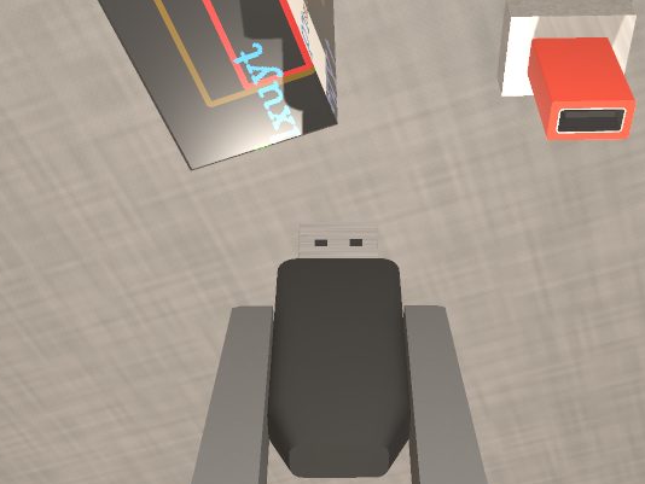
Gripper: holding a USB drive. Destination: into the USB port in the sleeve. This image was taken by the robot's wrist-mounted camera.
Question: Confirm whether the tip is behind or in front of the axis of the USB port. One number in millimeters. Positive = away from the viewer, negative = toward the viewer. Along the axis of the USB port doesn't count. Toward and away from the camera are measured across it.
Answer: -21.4
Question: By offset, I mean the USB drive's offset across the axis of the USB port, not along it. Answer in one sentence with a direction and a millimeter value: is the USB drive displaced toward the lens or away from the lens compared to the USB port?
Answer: It is displaced 21.4 mm toward the lens.
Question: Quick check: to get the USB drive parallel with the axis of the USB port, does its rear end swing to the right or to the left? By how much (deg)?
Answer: 0 deg
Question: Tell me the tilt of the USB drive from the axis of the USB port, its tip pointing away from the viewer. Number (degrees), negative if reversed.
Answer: +3
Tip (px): [338, 233]
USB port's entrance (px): [590, 120]
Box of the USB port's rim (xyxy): [557, 109, 624, 131]
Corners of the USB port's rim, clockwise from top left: [560, 110], [624, 109], [620, 130], [557, 131]
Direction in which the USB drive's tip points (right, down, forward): [0.00, -0.65, 0.76]
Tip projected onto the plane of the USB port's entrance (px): [333, 83]
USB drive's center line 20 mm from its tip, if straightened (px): [341, 319]
